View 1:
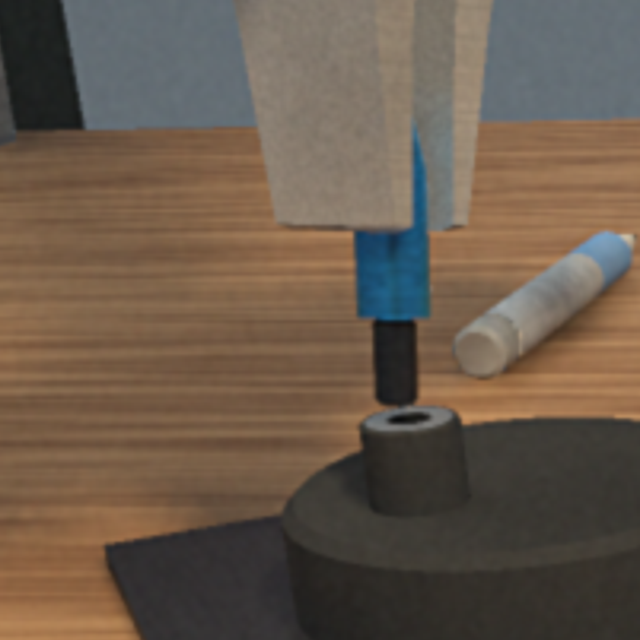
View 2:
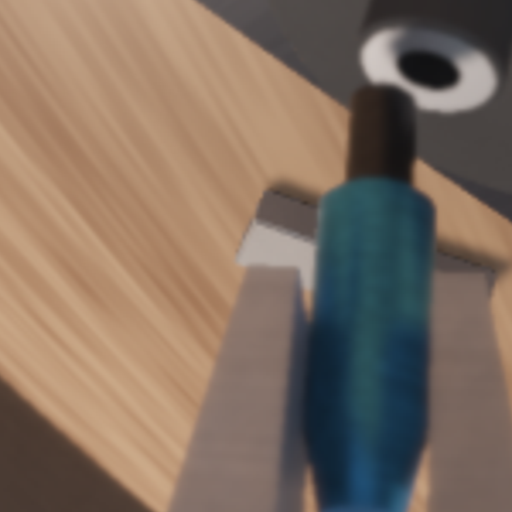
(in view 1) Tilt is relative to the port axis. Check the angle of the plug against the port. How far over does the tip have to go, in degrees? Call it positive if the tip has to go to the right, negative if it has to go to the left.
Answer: +5.5°
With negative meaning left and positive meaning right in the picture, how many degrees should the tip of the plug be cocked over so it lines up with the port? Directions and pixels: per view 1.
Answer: 5.5°
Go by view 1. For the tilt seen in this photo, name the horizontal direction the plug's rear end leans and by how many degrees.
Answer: Right, 5.5°
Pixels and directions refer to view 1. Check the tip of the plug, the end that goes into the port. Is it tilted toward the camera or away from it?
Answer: Toward the camera
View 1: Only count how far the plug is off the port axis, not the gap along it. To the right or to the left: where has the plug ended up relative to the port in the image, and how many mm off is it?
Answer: To the left, 1 mm
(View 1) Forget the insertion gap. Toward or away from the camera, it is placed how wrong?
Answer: Too much toward the camera
